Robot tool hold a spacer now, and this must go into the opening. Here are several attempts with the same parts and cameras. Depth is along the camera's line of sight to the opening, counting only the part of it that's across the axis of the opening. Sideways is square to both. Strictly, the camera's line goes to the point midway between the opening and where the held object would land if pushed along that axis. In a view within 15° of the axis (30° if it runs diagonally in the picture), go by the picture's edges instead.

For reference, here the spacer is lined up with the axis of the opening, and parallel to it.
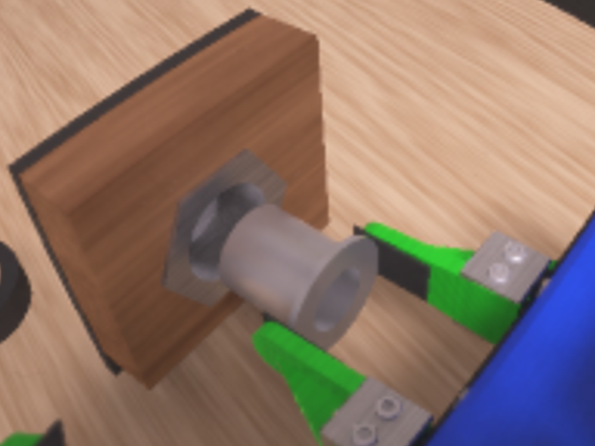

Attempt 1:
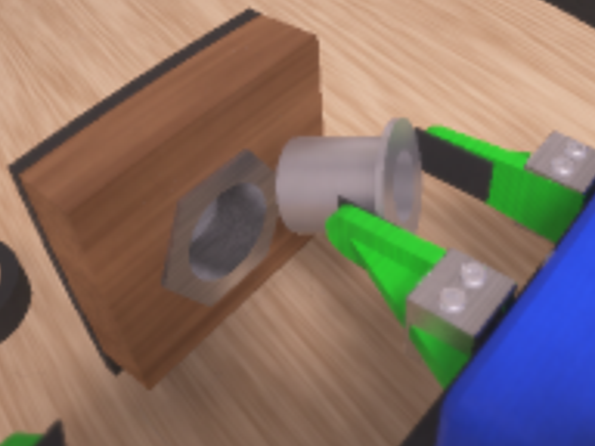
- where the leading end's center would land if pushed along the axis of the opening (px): (264, 166)
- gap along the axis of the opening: 12.3 mm

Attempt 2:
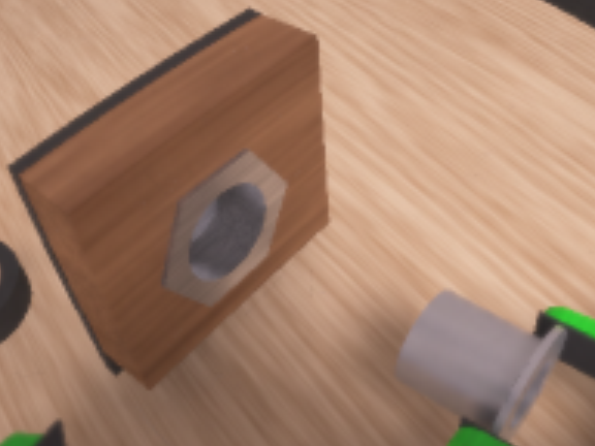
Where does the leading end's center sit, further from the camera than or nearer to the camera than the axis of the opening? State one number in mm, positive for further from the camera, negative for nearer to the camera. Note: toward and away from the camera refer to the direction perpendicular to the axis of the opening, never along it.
3.1
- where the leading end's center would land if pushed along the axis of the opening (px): (240, 225)
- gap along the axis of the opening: 61.8 mm

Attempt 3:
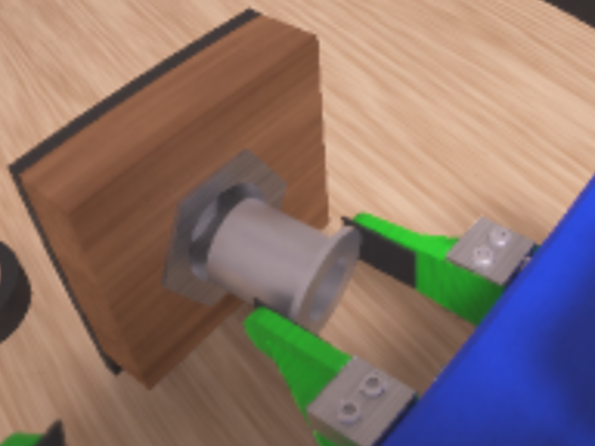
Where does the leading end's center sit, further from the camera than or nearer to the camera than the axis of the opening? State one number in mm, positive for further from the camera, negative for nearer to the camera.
-2.0
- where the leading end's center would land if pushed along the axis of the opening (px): (223, 234)
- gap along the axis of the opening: 4.4 mm

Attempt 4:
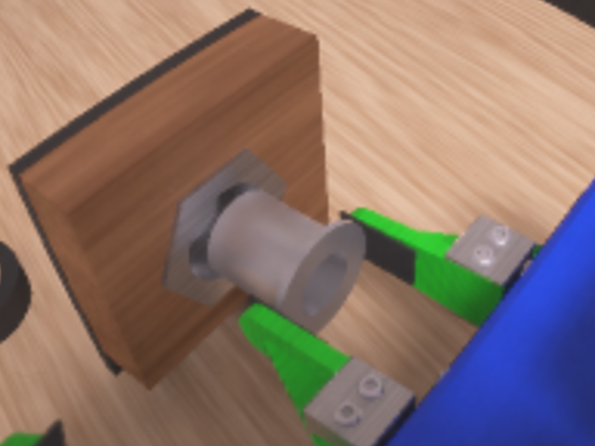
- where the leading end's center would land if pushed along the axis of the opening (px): (231, 226)
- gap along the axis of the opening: 3.8 mm

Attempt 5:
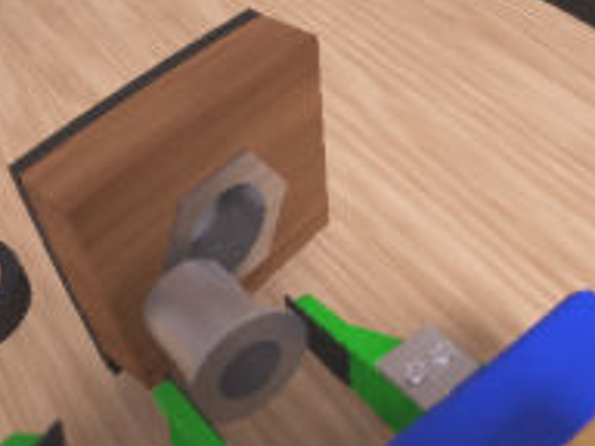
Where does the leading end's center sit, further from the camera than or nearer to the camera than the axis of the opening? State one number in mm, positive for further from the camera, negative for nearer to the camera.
-7.9
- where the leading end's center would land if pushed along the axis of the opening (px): (171, 289)
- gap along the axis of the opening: 5.8 mm

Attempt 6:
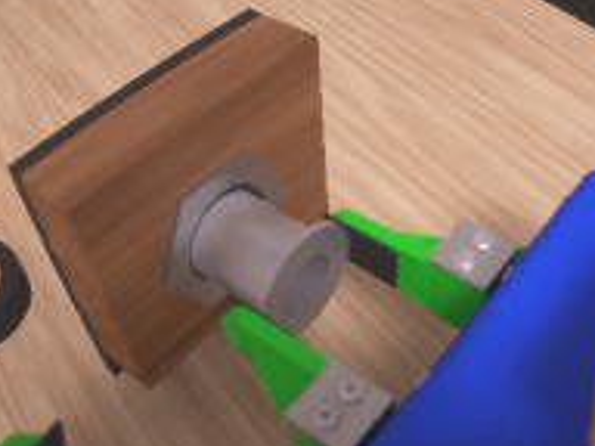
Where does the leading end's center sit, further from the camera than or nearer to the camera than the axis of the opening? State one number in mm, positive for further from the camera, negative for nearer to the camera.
-2.1
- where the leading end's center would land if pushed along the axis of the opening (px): (224, 232)
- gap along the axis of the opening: 0.4 mm

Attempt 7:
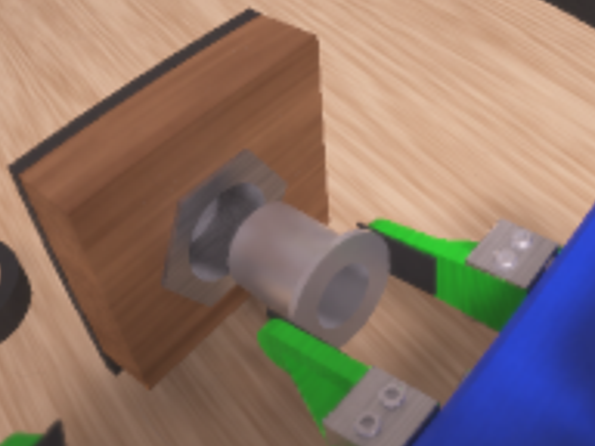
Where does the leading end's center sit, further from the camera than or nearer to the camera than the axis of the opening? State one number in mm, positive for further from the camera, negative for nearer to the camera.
1.4
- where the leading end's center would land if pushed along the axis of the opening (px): (235, 227)
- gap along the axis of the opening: 11.3 mm
